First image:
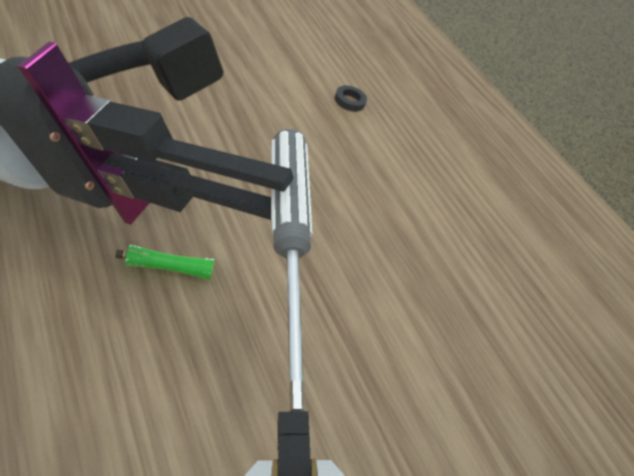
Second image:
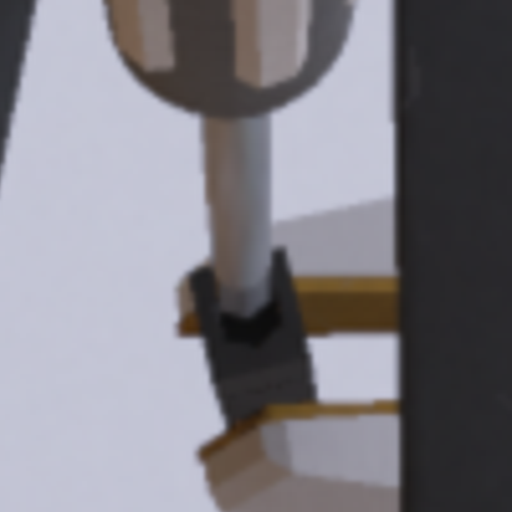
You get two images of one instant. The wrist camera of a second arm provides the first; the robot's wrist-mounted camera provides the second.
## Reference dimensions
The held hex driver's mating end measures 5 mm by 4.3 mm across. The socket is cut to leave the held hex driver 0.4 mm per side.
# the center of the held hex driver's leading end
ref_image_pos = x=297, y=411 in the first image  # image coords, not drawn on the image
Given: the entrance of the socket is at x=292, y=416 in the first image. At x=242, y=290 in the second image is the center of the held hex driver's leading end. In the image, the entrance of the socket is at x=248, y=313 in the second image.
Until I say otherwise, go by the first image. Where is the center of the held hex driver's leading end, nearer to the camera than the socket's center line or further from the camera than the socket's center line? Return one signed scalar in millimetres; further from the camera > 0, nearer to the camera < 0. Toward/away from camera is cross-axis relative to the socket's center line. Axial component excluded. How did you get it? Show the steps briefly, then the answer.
The first image: tip at x=297, y=411, socket at x=292, y=416
The second image: tip at x=242, y=290, socket at x=248, y=313
Let g be the gap along the axis, d the offset away from the first image's camera, and s the offset to the right in the first image
s ≈ 1.5 mm
In the first image it looks 1.5 mm out along the axis: 0.93 g - 0.36 d = 1.5
In the second image it looks 0.0 mm across the axis (right is positive): -1.0 d + 0.07 s = 0.0
Solving: g = 1.7 mm, d = 0.1 mm
So: 0.1
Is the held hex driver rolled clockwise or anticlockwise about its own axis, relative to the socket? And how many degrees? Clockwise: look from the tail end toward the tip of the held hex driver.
Clockwise, 1°
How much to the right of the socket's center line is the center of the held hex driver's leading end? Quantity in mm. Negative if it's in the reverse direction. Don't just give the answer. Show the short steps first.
Tip at x=297, y=411, socket at x=292, y=416
Gap along the axis ≈ 1.6 mm
Pushed straight in, it lands at x=297, y=416
Its miss has a component of 4.8 px to the right
Scale that way ≈ 3.08 px/mm
Offset = 4.8 / 3.08 = 1.6 mm
So: 1.6
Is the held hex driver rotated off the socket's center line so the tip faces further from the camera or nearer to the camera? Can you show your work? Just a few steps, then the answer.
Tip at x=297, y=411
50 mm back along its center line: x=293, y=281
If it were straight, that would be at x=293, y=285
The difference has a component of 3.8 px nearer to the camera
At about 1.49 px/mm, that's 3.8 / 1.49 = 2.6 mm
Its tail end leans asin(2.6 / 50) = 3° that way, so its tip points further from the camera
So: Further
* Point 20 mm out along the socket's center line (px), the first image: x=291, y=360
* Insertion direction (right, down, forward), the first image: [0.05, 0.77, -0.64]
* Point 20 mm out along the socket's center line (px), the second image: x=233, y=250
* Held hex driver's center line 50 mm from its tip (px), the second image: x=233, y=91
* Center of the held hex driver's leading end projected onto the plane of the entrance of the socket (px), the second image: x=243, y=295
